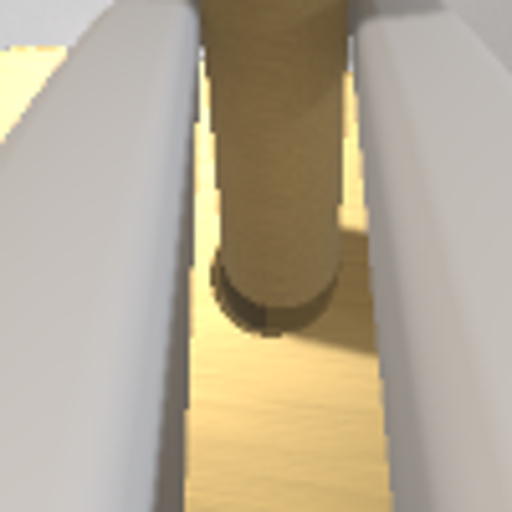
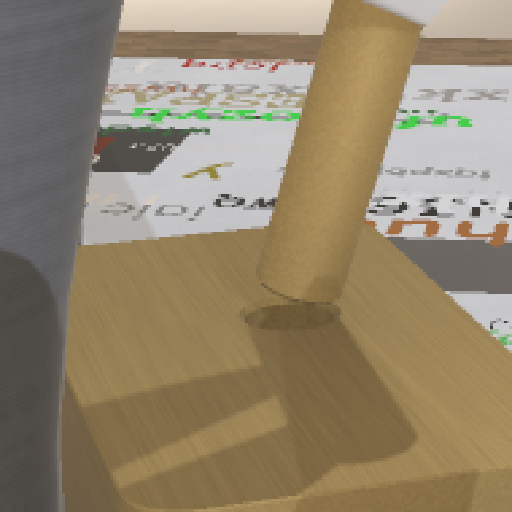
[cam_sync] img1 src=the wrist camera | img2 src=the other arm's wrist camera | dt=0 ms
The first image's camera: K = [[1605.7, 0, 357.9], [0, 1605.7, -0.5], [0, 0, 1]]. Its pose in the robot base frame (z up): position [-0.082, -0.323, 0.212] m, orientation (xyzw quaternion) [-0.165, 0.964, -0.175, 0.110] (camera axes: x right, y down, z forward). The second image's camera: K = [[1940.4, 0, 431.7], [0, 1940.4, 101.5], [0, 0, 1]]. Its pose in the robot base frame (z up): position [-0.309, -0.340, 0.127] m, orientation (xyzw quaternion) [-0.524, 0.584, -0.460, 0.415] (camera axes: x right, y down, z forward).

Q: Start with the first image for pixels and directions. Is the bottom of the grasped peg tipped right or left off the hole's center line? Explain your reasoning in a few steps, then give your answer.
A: Bottom at x=281, y=256
30 mm back along its center line: x=277, y=122
If it were straight, that would be at x=220, y=187
The difference has a component of 52.4 px right
At about 9.9 px/mm, that's 52.4 / 9.9 = 5.3 mm
Its tail end leans asin(5.3 / 30) = 10° that way, so its bottom points left
Answer: left
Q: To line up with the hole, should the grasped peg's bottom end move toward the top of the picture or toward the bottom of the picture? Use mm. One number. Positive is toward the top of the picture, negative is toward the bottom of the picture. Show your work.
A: Bottom at x=281, y=256, hole at x=274, y=271
Gap along the axis ≈ 4.5 mm
Pushed straight in, it lands at x=289, y=265
Its miss has a component of 5.3 px toward the top of the picture
Scale that way ≈ 8.41 px/mm
Offset = 5.3 / 8.41 = 0.6 mm
Answer: -0.6
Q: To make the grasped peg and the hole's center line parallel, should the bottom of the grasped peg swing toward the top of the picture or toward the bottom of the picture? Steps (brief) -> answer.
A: Bottom at x=281, y=256
30 mm back along its center line: x=277, y=122
If it were straight, that would be at x=220, y=187
The difference has a component of 66.7 px toward the top of the picture
At about 9.73 px/mm, that's 66.7 / 9.73 = 6.9 mm
Its tail end leans asin(6.9 / 30) = 13° that way, so its bottom points toward the bottom of the picture
Answer: up
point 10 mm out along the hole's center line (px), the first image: x=256, y=252
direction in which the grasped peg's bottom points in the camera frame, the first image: [-0.03, 0.58, 0.81]
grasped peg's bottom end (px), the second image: x=297, y=286
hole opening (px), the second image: x=289, y=312
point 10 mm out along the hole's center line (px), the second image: x=288, y=249
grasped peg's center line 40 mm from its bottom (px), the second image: x=370, y=37
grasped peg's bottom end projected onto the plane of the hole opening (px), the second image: x=298, y=315
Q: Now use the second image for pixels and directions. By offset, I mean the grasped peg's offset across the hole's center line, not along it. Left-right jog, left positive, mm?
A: 1.3 mm
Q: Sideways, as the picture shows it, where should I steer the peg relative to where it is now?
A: Further left
